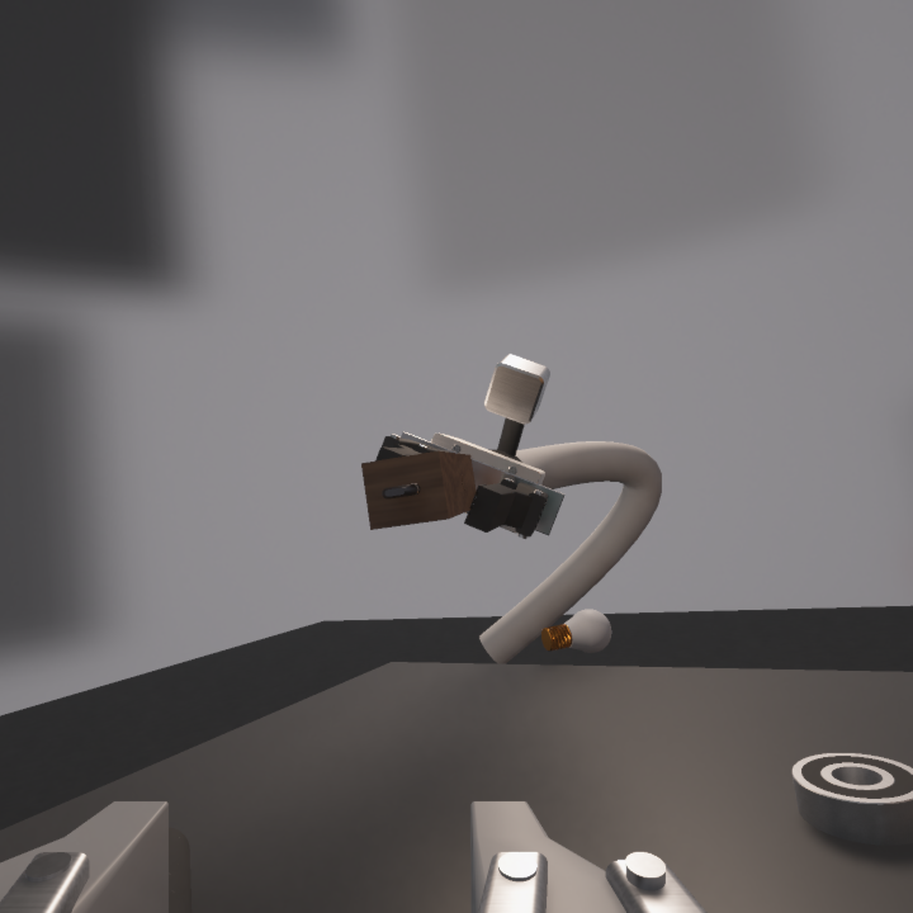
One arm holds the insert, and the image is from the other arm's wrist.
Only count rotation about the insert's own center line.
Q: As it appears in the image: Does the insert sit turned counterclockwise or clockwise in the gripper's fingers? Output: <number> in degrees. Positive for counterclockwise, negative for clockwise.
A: 30

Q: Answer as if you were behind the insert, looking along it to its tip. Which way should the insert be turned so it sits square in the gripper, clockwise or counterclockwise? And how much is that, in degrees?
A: 30° counterclockwise

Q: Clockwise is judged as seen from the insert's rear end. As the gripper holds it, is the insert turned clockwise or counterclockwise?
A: clockwise
